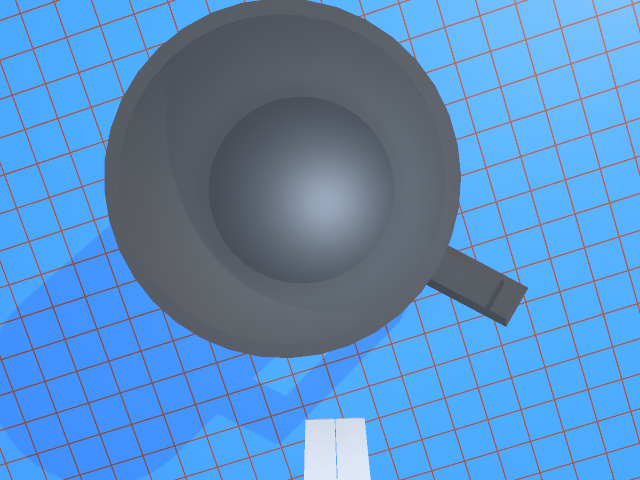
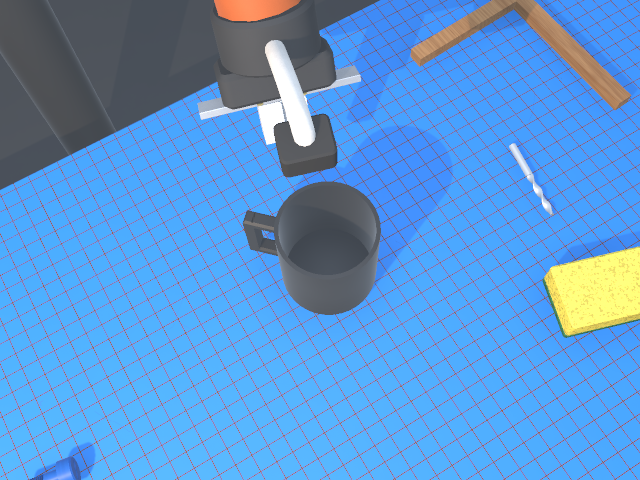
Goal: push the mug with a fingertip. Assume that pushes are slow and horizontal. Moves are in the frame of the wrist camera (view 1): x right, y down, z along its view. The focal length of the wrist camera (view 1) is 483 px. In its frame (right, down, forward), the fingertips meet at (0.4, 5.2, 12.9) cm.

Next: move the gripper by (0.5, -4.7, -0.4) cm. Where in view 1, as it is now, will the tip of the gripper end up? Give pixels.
(357, 258)

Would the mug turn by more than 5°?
Yes.

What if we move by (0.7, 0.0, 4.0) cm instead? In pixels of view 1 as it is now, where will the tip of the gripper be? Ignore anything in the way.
(351, 387)

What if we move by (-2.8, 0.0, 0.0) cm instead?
(230, 434)

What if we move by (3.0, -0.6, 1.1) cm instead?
(435, 397)

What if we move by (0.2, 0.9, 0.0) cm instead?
(341, 468)
